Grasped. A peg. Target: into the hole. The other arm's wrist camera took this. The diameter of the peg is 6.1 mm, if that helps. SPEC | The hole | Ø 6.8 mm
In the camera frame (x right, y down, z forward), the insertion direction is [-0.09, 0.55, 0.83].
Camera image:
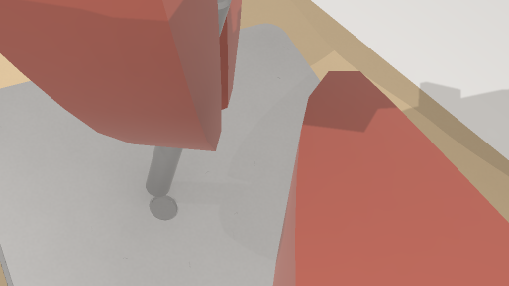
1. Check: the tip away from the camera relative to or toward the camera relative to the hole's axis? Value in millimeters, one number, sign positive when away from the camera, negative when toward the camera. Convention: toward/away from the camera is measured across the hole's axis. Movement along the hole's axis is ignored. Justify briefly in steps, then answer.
Tip at (157, 187), hole at (164, 206)
Gap along the axis ≈ 1.9 mm
Pushed straight in, it lands at (156, 191)
Its miss has a component of 12.2 px away from the camera
Scale that way ≈ 3.52 px/mm
Offset = 12.2 / 3.52 = 3.5 mm
Answer: 3.5
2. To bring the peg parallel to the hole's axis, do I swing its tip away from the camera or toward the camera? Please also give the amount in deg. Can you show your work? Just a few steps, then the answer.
Tip at (157, 187)
10 mm back along its center line: (163, 166)
If it were straight, that would be at (163, 166)
The difference has a component of 0.0 px toward the camera
At about 3.62 px/mm, that's 0.0 / 3.62 = 0.0 mm
Its top leans asin(0.0 / 10) = 0° that way
Answer: 0°
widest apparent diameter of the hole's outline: 28 px
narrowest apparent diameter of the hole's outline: 24 px
